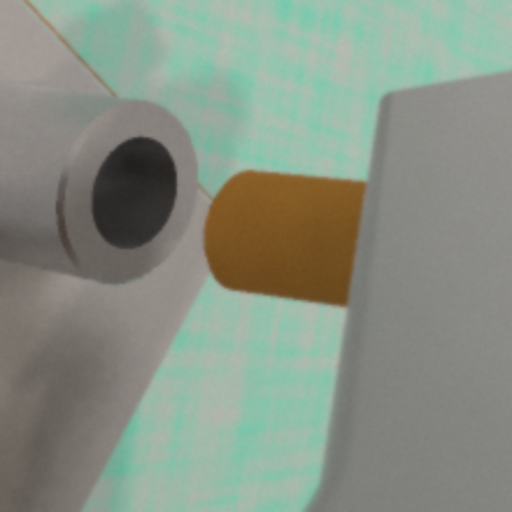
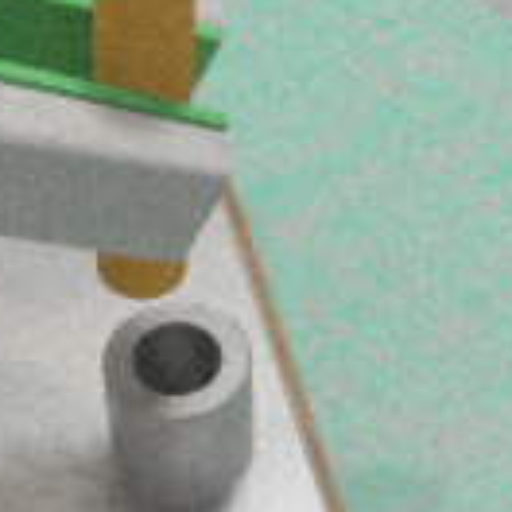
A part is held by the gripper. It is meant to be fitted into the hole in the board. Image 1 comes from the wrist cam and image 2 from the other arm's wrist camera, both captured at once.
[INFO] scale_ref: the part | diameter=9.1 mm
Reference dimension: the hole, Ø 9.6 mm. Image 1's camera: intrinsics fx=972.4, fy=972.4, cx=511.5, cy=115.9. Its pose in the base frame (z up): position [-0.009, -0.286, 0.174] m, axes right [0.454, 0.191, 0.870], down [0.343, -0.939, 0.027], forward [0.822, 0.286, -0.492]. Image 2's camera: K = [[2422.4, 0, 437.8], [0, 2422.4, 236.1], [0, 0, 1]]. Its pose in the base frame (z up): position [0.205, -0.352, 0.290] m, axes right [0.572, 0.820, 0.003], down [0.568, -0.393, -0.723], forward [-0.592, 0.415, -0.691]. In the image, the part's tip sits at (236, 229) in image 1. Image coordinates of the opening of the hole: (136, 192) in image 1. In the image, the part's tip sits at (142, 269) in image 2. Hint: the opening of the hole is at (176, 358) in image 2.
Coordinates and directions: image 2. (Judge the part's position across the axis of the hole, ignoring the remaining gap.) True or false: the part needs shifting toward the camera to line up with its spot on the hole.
True

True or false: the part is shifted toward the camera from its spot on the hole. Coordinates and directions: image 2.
False

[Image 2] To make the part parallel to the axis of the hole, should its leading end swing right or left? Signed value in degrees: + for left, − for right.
-3

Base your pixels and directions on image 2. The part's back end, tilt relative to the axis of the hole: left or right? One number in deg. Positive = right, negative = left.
3
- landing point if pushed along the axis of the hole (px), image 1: (106, 204)
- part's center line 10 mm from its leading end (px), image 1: (350, 243)
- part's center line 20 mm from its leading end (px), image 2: (143, 135)
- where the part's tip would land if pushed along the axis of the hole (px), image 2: (148, 348)
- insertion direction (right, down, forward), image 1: [-0.91, -0.10, 0.40]

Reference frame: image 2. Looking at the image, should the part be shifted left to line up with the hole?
No

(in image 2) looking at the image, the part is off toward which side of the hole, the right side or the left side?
the left side
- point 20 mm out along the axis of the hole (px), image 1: (334, 228)
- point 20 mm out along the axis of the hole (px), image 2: (168, 238)

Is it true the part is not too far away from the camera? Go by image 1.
Yes

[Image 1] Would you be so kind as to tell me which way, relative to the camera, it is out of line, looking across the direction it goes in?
Toward the camera
